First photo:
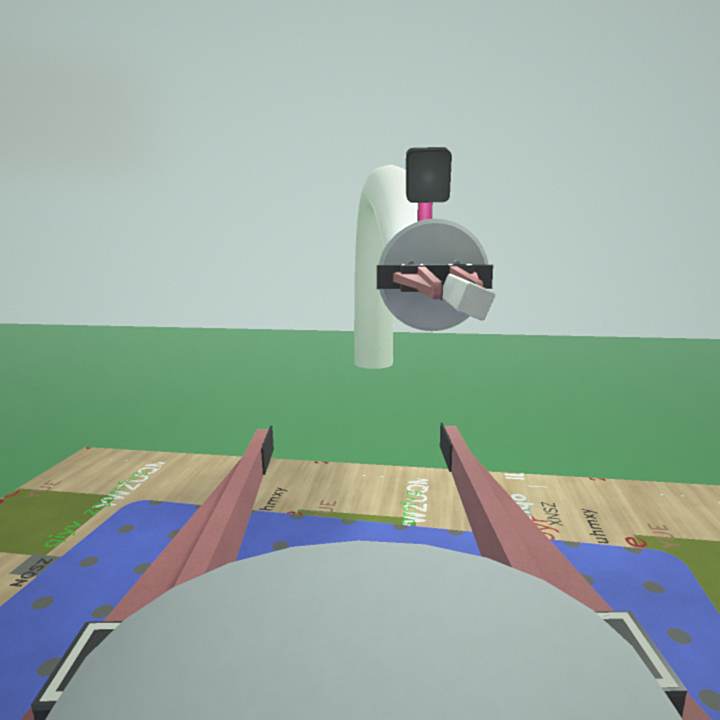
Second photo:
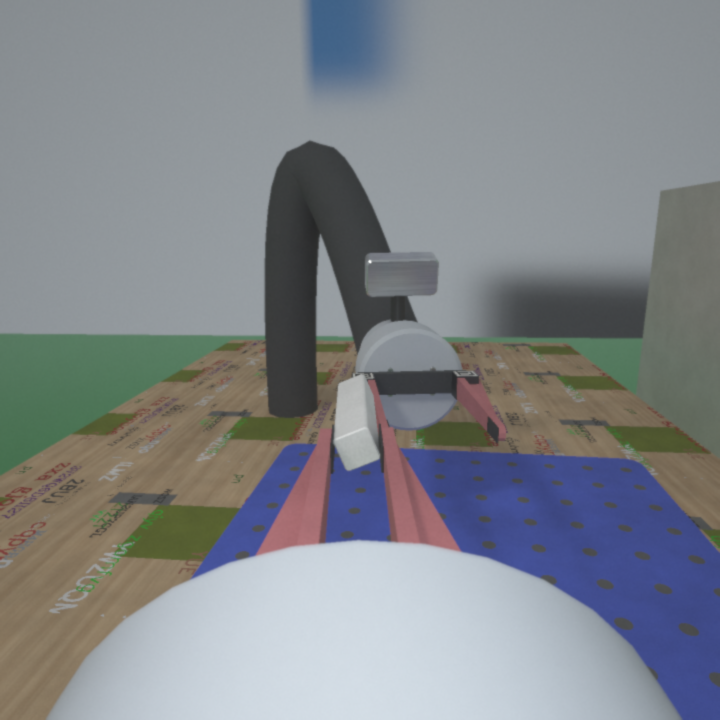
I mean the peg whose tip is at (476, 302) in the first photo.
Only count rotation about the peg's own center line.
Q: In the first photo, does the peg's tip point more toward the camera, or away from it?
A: toward

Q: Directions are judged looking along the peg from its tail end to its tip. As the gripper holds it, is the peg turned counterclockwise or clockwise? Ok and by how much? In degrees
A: 22.0 deg counterclockwise
